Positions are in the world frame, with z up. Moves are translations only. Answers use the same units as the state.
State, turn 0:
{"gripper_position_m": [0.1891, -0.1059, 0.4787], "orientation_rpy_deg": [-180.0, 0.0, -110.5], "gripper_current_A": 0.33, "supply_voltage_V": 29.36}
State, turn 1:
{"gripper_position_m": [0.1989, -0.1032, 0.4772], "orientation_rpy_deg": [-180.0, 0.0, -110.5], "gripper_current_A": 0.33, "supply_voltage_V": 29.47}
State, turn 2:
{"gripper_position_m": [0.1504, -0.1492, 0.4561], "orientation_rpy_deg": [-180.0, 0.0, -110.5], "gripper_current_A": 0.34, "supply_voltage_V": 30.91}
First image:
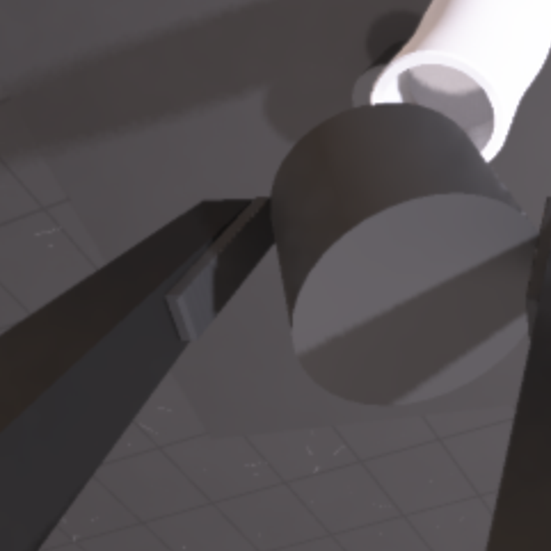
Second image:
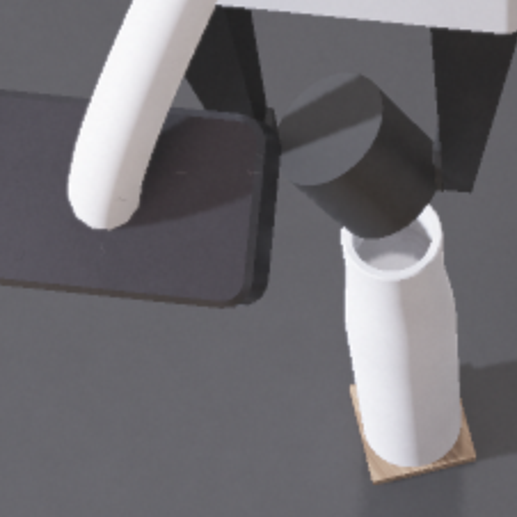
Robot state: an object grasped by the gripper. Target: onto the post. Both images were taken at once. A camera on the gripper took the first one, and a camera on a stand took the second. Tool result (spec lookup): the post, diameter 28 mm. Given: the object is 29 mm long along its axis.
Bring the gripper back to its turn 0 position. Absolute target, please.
[0.1891, -0.1059, 0.4787]
